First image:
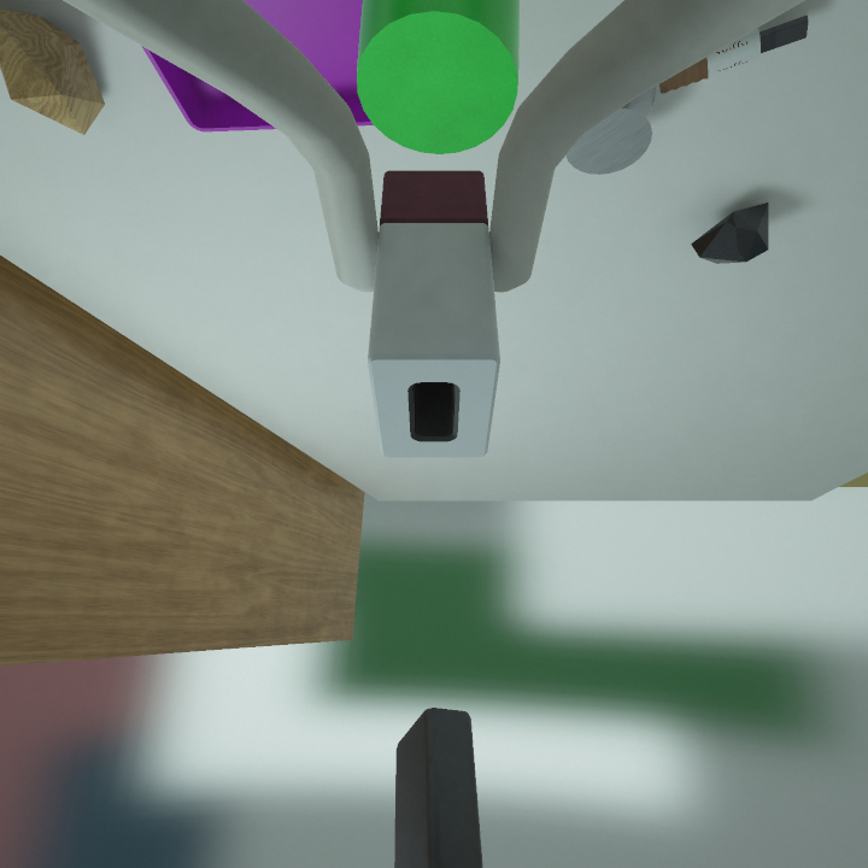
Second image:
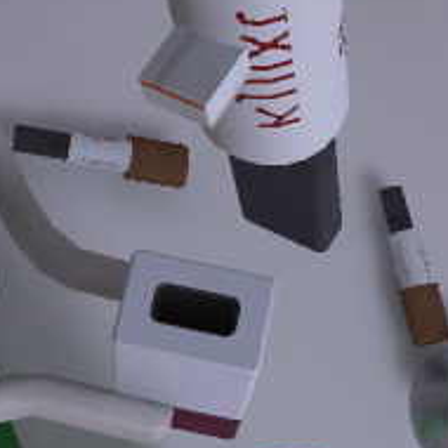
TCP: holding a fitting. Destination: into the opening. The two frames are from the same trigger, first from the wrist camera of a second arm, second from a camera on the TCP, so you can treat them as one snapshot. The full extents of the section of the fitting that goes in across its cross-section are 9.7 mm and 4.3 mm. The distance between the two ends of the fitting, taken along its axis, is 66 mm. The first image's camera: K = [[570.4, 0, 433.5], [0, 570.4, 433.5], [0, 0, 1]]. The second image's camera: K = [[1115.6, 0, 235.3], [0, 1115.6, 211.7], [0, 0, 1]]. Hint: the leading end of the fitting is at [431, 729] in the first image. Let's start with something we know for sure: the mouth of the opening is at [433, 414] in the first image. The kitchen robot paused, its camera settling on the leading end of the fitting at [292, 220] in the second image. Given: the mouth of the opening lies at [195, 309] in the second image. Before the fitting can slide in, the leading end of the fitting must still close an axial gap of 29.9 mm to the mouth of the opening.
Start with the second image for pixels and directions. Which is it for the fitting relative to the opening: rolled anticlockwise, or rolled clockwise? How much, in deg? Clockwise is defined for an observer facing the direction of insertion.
20° clockwise

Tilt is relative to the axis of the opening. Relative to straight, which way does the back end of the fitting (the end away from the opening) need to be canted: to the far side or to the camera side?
Camera side

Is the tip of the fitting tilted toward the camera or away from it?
toward

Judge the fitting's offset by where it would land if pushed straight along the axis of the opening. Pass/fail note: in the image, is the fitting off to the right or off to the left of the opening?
Off to the right

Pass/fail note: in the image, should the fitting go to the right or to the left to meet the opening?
To the left
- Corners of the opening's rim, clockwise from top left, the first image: [412, 385], [455, 385], [453, 439], [414, 439]
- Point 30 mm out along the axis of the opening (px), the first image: [433, 717]
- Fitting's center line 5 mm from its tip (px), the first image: [433, 792]
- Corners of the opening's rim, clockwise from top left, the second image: [160, 284], [238, 301], [231, 334], [152, 317]
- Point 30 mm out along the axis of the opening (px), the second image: [214, 201]
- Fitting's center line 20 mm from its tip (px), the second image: [272, 102]
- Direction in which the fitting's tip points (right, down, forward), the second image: [0.13, 0.50, 0.86]
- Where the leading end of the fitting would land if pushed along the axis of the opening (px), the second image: [258, 324]
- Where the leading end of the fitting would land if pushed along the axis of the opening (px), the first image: [432, 453]
